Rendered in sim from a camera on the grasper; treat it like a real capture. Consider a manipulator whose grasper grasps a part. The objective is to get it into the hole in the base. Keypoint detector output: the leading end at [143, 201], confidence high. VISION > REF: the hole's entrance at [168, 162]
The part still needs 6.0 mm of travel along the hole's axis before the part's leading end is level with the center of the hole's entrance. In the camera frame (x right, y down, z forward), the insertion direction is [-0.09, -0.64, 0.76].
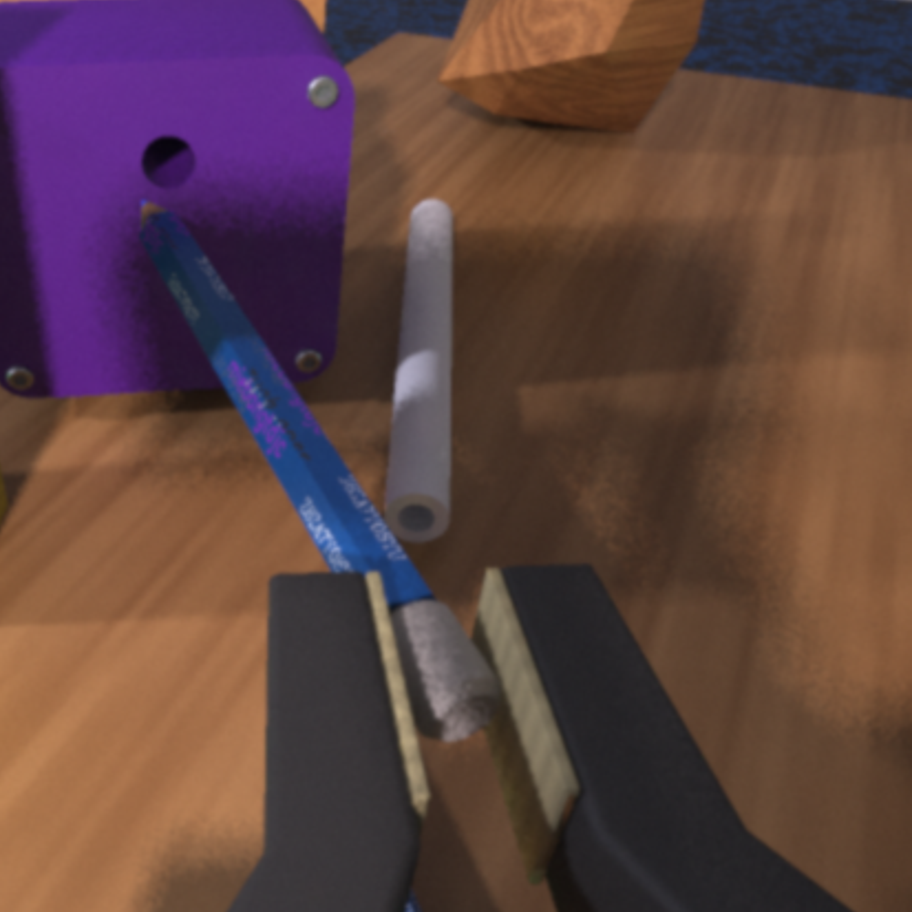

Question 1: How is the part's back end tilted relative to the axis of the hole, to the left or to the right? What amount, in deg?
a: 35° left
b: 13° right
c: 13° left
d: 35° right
b
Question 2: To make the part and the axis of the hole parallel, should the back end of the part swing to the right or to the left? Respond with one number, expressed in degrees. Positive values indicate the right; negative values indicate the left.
-13
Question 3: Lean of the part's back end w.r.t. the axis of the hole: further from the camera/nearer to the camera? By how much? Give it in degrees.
further, 1°
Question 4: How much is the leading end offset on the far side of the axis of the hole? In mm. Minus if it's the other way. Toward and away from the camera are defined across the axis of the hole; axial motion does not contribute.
3.9
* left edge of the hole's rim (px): [141, 164]
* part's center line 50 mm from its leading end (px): [240, 357]
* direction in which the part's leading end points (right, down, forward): [-0.31, -0.62, 0.73]
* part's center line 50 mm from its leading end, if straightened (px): [153, 364]
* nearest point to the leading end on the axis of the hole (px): [170, 176]
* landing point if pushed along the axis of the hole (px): [142, 187]
